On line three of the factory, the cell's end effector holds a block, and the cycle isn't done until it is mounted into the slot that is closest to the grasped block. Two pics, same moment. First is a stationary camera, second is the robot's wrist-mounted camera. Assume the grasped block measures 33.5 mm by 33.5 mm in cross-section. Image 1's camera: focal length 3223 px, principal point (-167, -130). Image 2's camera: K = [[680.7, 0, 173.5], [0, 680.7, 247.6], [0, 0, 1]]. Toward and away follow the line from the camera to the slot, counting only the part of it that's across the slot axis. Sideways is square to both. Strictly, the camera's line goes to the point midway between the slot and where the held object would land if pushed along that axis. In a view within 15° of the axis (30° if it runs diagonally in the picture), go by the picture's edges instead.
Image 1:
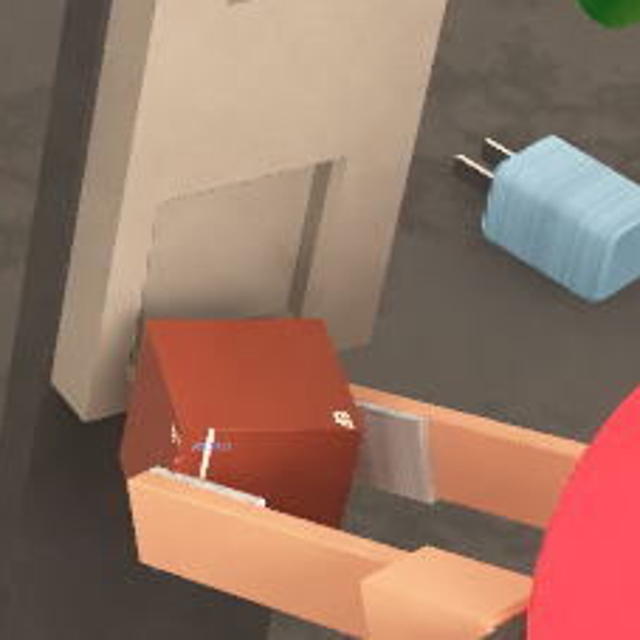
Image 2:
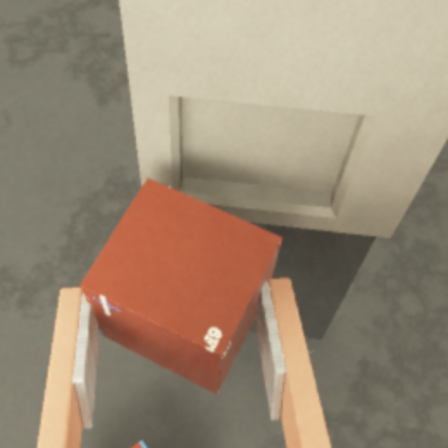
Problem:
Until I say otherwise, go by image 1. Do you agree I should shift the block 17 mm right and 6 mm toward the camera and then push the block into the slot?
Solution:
Not yet. Swing the block's back end 16° right and 12° away from the camera, pivoting on its leading end. Then make that move, and slide it straight in.
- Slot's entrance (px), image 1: (236, 269)
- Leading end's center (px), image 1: (219, 388)
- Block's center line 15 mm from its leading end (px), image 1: (238, 443)
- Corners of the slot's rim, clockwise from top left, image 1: (164, 208), (338, 165), (304, 327), (134, 374)
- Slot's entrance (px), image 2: (261, 163)
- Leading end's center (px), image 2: (211, 239)
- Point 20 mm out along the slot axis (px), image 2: (253, 239)
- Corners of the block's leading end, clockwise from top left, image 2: (147, 177), (282, 237), (267, 293), (155, 241)
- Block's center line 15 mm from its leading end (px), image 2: (183, 290)
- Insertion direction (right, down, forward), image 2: [0.14, -0.89, 0.44]
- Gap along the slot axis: 13 mm
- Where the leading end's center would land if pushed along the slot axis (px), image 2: (217, 193)
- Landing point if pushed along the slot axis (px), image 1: (181, 345)
